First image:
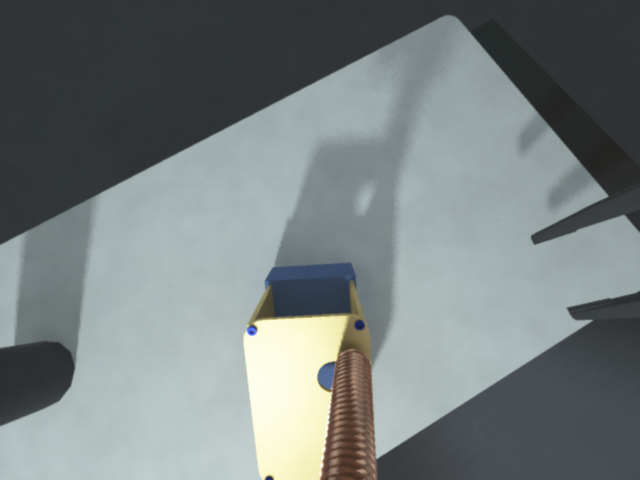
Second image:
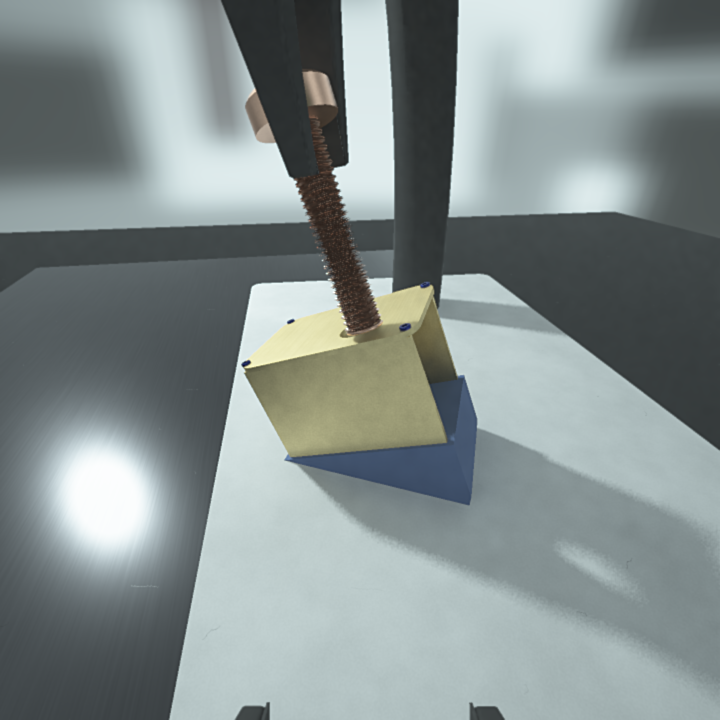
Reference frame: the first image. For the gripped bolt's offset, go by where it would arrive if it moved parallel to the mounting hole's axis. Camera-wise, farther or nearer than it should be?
Nearer
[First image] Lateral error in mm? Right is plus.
11 mm
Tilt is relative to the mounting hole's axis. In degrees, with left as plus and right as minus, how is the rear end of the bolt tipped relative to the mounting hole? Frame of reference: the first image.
+7°
